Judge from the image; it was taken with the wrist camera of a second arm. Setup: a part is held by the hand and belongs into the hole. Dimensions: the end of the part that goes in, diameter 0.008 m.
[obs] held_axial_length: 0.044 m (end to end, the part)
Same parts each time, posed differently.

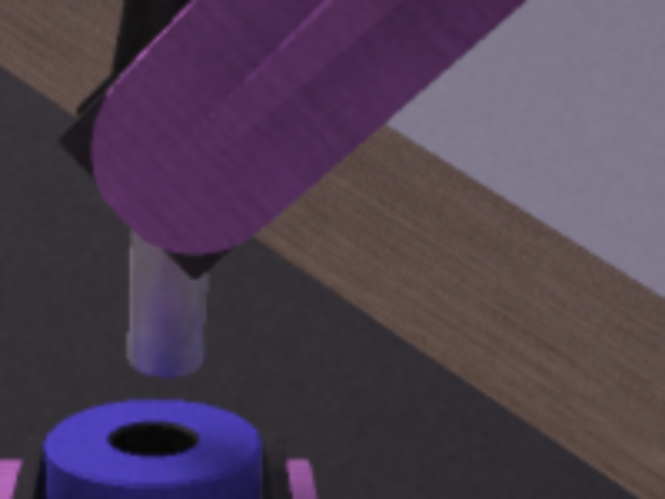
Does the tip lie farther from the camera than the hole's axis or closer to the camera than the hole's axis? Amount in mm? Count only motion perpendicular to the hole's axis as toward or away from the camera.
1 mm farther
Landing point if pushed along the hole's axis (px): [166, 433]

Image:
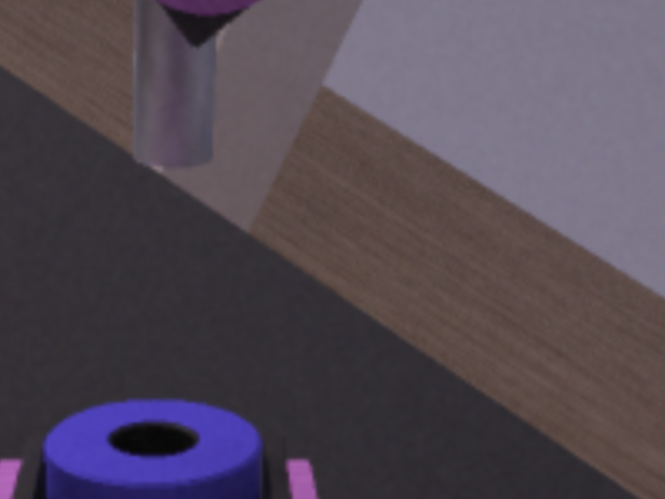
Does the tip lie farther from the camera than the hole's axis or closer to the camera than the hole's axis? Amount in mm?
1 mm farther
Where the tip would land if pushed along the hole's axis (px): [173, 435]

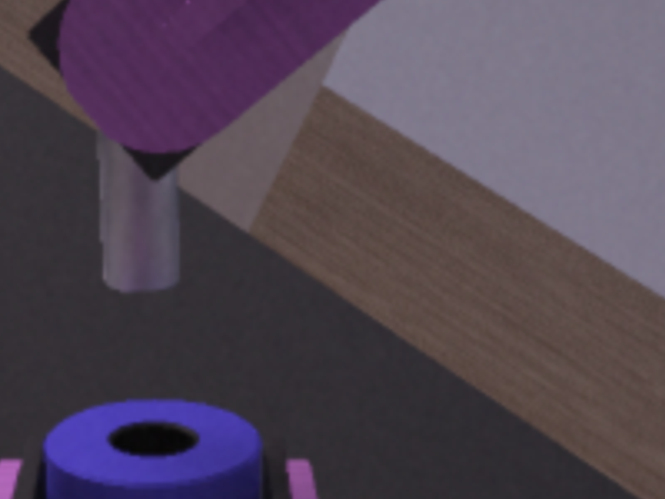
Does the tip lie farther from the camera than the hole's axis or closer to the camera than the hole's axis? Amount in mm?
3 mm farther
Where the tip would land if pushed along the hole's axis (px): [143, 427]

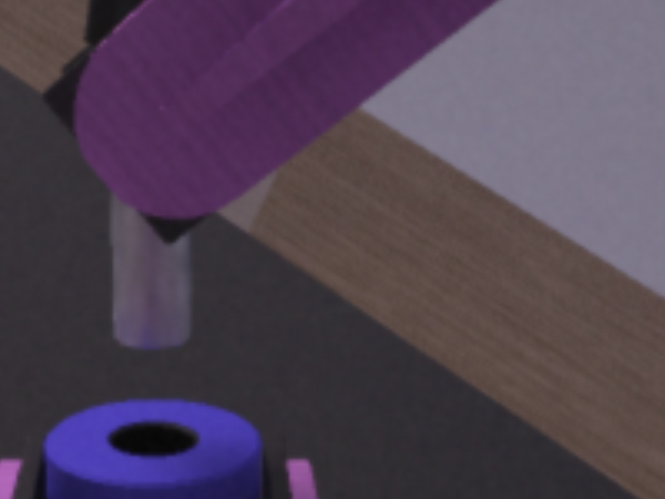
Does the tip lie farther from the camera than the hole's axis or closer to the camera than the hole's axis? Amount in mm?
0 mm
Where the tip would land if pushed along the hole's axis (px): [153, 438]

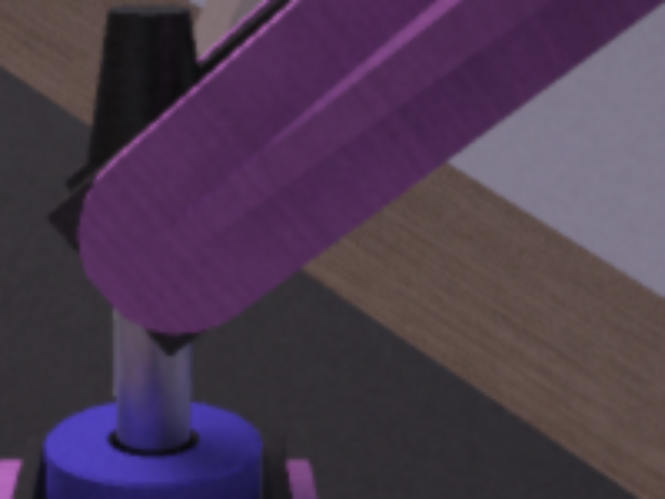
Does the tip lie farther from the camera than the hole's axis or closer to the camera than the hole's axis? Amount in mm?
0 mm
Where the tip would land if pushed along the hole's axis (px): [153, 438]

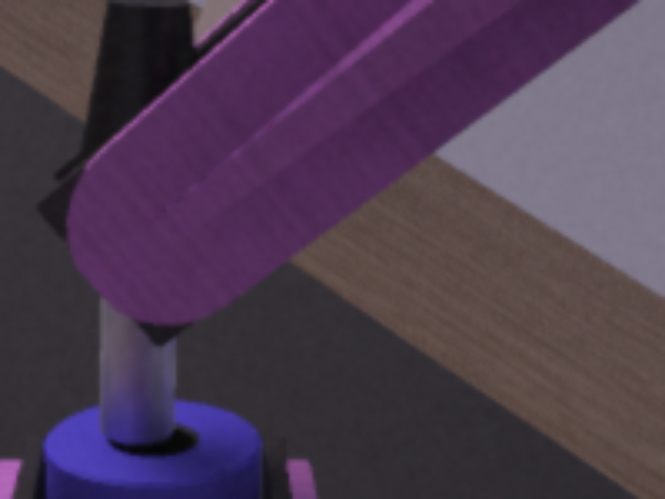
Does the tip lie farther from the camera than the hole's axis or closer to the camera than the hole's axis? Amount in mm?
0 mm
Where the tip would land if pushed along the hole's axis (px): [136, 439]
